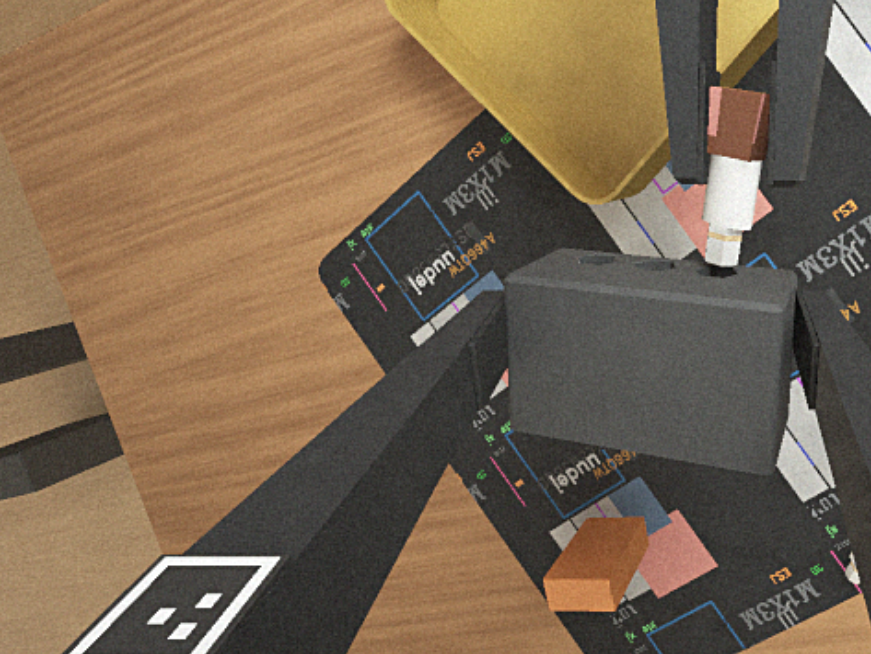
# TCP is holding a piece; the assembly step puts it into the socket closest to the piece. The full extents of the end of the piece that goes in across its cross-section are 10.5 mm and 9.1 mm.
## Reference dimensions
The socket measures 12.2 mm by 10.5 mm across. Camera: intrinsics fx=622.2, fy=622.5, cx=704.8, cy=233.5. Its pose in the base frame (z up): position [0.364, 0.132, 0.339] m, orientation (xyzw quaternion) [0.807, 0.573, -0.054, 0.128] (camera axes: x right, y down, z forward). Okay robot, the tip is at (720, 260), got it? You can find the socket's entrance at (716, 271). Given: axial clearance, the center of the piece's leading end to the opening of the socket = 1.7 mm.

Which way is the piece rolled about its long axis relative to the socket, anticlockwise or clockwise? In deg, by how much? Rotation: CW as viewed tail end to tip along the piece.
16° clockwise

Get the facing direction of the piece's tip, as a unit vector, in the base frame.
[0.87, -0.49, -0.07]

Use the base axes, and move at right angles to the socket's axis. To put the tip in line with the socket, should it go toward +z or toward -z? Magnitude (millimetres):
4.5 mm +z

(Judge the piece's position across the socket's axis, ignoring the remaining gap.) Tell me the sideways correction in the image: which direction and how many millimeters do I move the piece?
Left, 1.0 mm

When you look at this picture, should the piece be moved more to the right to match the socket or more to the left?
left

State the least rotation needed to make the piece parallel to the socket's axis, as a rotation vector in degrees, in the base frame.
[0, 0, 6]

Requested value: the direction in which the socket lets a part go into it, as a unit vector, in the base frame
[0.92, -0.39, -0.07]

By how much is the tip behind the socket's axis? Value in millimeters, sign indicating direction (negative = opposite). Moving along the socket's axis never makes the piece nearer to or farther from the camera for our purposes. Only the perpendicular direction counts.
4.4

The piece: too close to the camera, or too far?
Too far

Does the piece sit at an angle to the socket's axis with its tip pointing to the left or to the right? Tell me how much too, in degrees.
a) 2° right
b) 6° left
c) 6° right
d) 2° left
b

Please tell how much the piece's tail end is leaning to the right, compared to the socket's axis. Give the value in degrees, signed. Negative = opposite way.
6

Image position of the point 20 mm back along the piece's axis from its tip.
(731, 191)

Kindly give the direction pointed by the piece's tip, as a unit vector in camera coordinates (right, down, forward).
[-0.14, 0.96, 0.25]

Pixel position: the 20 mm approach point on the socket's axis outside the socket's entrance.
(718, 199)

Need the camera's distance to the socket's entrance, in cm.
17.1 cm

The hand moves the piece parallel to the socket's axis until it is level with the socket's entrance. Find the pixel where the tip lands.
(720, 266)
